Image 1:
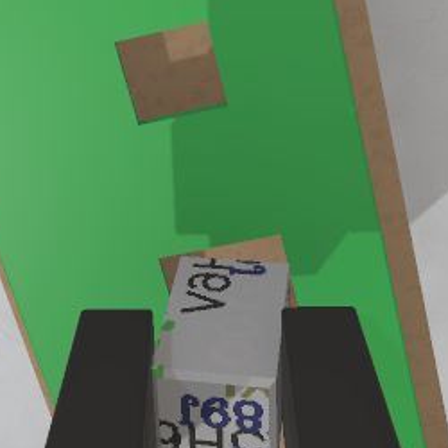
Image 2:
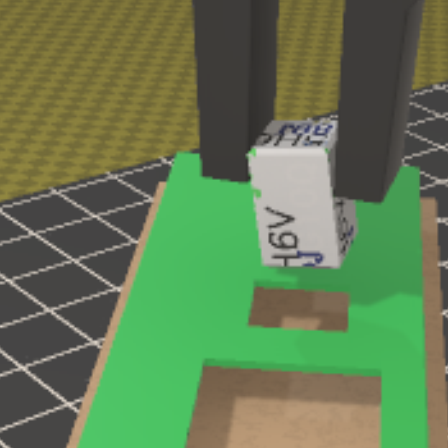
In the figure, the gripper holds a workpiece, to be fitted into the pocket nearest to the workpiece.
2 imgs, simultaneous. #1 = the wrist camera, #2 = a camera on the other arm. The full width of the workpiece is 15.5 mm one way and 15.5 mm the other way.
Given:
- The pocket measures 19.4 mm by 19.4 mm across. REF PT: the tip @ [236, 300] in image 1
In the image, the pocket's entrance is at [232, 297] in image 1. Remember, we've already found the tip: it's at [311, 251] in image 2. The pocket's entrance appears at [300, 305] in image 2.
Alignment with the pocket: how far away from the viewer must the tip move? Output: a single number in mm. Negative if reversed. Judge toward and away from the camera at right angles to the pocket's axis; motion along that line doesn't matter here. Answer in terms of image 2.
-5.8
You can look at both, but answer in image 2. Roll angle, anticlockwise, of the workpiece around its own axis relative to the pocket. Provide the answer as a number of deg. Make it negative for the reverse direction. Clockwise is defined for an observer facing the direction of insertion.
-12
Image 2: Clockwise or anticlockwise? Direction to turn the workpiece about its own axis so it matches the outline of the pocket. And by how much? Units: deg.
anticlockwise, 12 degrees
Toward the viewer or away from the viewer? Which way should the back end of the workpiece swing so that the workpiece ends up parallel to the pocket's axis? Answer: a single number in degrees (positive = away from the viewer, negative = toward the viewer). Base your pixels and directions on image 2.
+1
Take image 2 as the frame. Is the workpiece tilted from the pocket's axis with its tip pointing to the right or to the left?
right
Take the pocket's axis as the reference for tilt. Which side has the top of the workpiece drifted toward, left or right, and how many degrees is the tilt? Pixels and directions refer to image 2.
Left, 9°
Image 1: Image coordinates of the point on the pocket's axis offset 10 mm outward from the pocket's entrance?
[234, 337]
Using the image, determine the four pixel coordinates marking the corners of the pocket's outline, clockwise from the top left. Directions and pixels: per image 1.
[158, 258], [280, 234], [305, 336], [187, 357]
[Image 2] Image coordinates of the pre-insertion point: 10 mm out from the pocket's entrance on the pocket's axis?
[302, 260]
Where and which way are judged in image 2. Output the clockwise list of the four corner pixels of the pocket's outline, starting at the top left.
[255, 280], [350, 285], [347, 332], [247, 326]
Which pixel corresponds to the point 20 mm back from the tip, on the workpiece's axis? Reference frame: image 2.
[300, 158]
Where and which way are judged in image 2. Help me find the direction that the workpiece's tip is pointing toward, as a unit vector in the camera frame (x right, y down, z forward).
[0.10, 0.84, 0.53]
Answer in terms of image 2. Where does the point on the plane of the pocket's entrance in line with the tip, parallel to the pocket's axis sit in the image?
[309, 292]
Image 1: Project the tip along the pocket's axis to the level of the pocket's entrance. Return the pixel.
[234, 265]
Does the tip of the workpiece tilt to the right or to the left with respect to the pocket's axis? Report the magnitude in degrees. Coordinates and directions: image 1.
right, 8 degrees
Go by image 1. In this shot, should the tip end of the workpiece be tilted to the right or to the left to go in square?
It should be tilted to the left.
